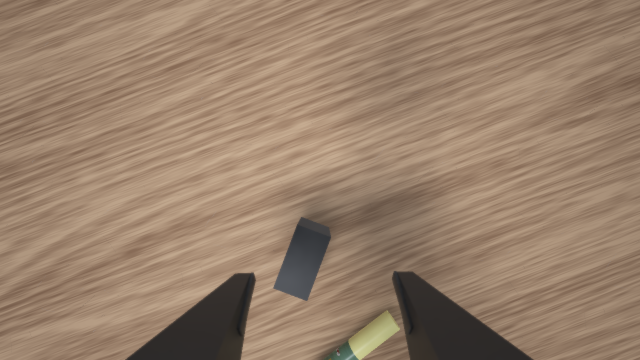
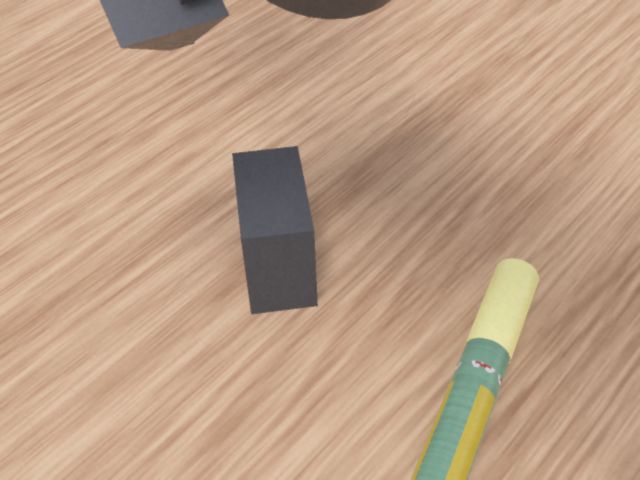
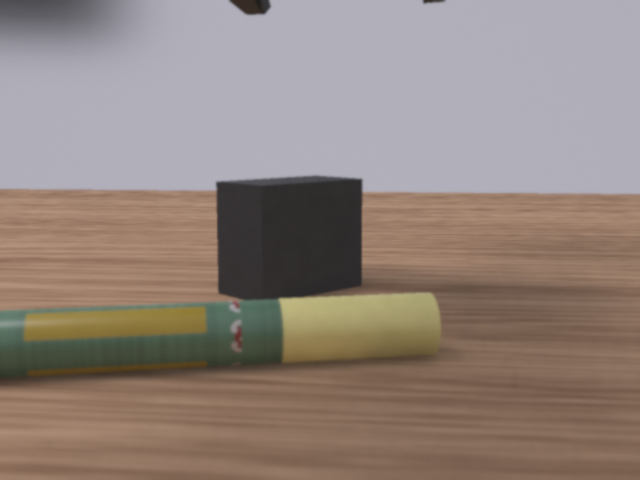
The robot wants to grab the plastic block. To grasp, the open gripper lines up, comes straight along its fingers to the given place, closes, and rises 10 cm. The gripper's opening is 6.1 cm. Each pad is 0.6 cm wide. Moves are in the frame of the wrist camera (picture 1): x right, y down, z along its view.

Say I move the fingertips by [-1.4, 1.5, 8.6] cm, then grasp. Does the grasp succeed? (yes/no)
yes

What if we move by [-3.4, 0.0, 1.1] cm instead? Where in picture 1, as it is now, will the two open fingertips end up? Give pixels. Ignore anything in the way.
[191, 267] and [316, 266]

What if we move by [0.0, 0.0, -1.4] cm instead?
[245, 290] and [403, 288]

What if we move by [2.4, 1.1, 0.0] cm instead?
[308, 301] and [445, 300]

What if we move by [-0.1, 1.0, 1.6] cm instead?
[261, 282] and [381, 281]

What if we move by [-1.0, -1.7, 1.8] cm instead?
[244, 228] and [363, 227]

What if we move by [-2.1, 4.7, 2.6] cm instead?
[229, 342] and [340, 341]

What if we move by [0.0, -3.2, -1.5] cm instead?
[245, 207] and [403, 206]
